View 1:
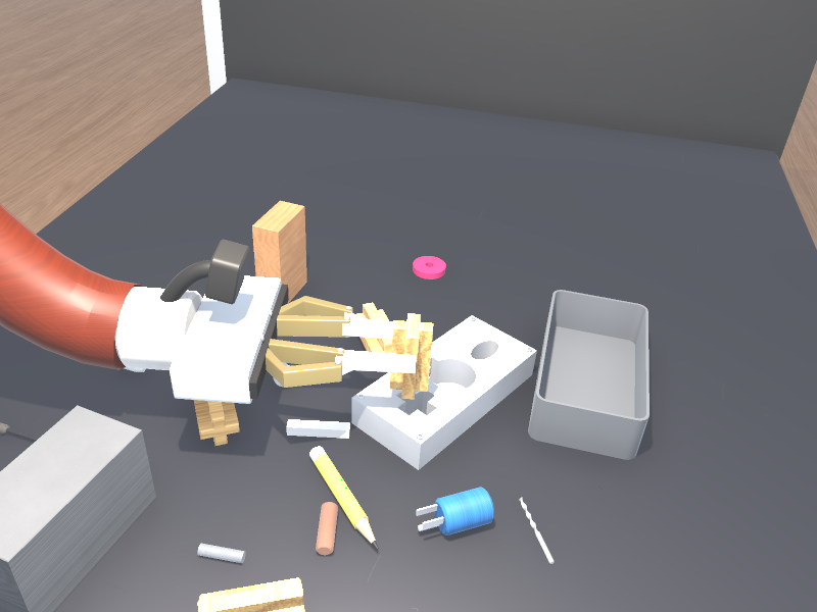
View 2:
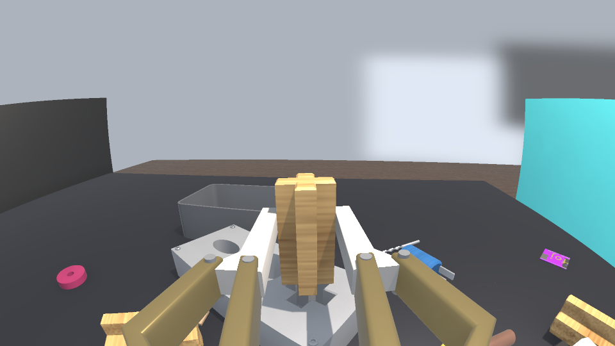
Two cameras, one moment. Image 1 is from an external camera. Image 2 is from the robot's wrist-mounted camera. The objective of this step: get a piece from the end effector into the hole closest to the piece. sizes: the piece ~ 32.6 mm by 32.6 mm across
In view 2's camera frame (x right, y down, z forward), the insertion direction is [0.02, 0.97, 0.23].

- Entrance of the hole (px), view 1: [416, 400]
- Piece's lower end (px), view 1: [408, 387]
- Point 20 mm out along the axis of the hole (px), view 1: [418, 383]
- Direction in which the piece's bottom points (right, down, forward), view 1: [-0.06, 0.81, 0.58]
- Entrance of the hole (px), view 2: [309, 289]
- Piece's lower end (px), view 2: [307, 280]
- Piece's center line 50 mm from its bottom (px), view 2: [306, 210]
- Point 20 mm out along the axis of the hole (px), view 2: [309, 267]
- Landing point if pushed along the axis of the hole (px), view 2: [308, 296]
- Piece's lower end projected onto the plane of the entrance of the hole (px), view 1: [407, 399]

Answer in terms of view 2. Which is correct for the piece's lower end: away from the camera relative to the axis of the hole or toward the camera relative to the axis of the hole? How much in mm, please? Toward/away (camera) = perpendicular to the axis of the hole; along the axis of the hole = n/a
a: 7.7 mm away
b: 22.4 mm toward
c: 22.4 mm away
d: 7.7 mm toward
d

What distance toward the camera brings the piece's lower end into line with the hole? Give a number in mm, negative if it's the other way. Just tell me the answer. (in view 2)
-7.7

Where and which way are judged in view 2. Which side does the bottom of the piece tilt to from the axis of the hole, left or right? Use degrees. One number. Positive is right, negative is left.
0.0
